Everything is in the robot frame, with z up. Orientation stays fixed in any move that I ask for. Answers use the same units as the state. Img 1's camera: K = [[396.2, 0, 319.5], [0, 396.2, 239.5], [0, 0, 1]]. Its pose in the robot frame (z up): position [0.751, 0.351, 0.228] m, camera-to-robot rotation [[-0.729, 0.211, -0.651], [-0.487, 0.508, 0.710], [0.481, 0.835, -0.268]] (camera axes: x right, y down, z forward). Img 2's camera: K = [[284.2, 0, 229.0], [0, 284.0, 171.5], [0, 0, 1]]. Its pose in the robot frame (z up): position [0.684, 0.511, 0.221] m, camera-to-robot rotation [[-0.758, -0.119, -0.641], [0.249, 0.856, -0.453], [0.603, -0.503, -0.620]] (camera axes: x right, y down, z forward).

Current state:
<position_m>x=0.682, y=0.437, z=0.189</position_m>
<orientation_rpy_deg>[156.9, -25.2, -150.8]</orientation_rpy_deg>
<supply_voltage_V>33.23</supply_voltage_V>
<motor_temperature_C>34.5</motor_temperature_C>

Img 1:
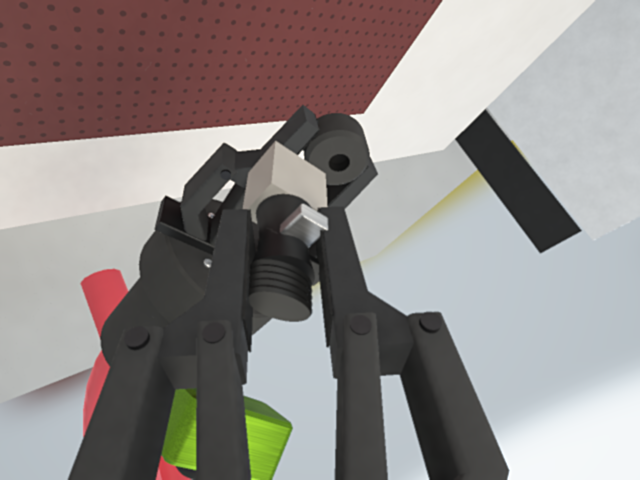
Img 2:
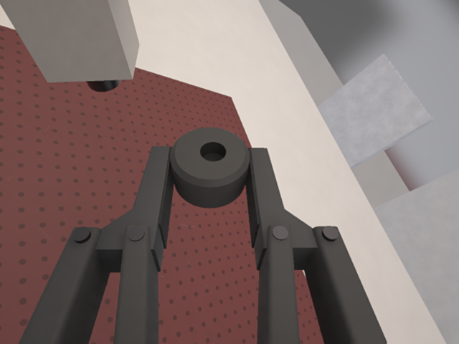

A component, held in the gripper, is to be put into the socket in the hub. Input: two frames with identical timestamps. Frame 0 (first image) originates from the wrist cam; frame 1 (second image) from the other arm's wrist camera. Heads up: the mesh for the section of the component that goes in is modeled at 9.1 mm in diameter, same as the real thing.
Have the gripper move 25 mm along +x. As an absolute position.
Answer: x=0.707, y=0.437, z=0.189
